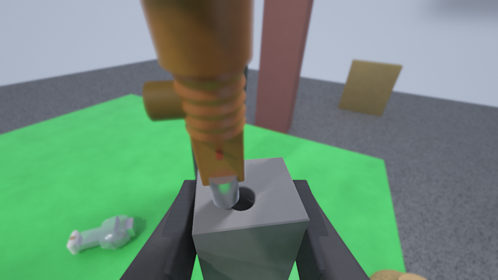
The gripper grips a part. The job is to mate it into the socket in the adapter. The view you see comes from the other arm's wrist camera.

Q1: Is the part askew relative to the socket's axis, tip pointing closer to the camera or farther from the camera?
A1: Farther

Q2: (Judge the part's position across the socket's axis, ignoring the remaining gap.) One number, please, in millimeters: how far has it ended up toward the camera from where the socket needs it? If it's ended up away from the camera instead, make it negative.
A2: +1.6 mm

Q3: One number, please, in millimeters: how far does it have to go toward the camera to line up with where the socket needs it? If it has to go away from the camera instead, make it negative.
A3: -1.6 mm
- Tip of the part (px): (225, 196)
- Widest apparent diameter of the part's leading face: 27 px
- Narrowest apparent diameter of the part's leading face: 24 px
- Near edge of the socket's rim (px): (241, 210)
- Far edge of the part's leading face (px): (225, 185)
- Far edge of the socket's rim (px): (240, 186)
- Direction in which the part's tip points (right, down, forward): [-0.01, 0.72, 0.69]
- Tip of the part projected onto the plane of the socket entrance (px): (226, 202)
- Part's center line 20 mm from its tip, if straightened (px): (222, 138)
